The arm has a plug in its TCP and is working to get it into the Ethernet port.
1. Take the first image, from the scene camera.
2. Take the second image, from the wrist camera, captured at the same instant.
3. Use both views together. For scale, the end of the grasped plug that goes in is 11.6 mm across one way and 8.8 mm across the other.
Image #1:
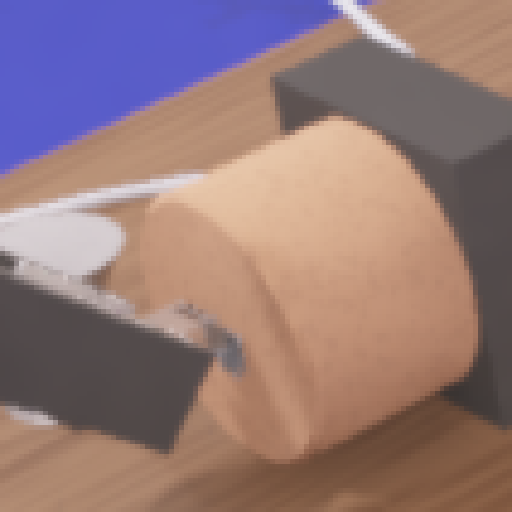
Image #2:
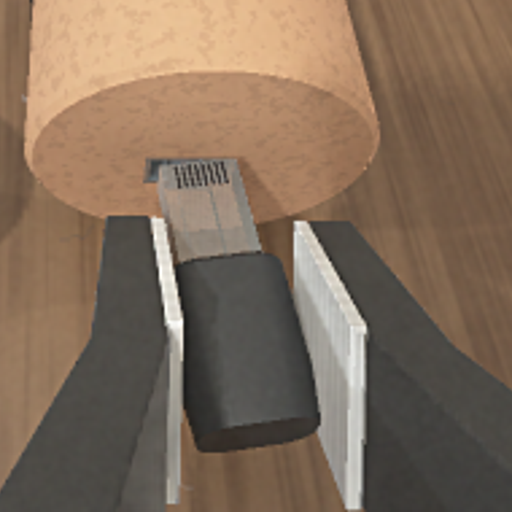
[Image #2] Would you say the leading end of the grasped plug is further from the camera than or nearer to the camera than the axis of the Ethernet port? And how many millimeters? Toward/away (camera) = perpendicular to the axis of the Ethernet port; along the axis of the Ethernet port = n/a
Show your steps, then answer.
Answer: Image #2: tip at [195, 172], Ethernet port at [188, 170]
Image #1: tip at [203, 323], Ethernet port at [223, 344]
Let g be the gap along the axis, d the offset away from image #2's camera, and s the offset to the right in image #2
s ≈ 1.1 mm
In image #2 it looks 0.3 mm out along the axis: 0.9 g + 0.43 d = 0.3
In image #1 it looks -5.2 mm across the axis (down is positive): 0.91 d + 0.42 s = -5.2
Solving: g = 3.3 mm, d = -6.2 mm
Answer: nearer, 6.2 mm
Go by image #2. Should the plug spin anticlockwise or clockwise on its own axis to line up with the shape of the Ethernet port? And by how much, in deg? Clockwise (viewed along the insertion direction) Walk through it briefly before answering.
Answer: Across its tip, its midline runs from [158, 176] to [232, 167]
Matched to the Ethernet port, that would run from [158, 176] to [232, 167]
So it's rolled about 0°
Answer: 0°
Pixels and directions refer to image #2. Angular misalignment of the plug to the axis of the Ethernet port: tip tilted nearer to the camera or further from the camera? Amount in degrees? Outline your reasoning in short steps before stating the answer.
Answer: If it were straight, the plug would be seen about 65° from end-on
It's seen about 63° from end-on
Its tail end leans 65 - 63 = 2° nearer to the camera, so its tip points further from the camera
Answer: further, 2°
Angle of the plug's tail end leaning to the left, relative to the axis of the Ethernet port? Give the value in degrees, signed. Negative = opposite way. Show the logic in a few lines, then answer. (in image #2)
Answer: Tip at [195, 172]
30 mm back along its center line: [248, 394]
If it were straight, that would be at [217, 400]
The difference has a component of 32.0 px to the right
At about 8.01 px/mm, that's 32.0 / 8.01 = 4.0 mm
Its tail end leans asin(4.0 / 30) = 8° that way, so its tip points to the left
Answer: -8
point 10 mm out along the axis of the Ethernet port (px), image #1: [179, 367]
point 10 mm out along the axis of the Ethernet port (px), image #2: [193, 234]
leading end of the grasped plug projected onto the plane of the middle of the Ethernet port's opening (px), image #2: [193, 152]
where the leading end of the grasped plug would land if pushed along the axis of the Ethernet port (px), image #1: [217, 316]
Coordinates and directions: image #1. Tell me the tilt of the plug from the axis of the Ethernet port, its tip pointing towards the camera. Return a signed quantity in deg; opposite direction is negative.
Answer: -8
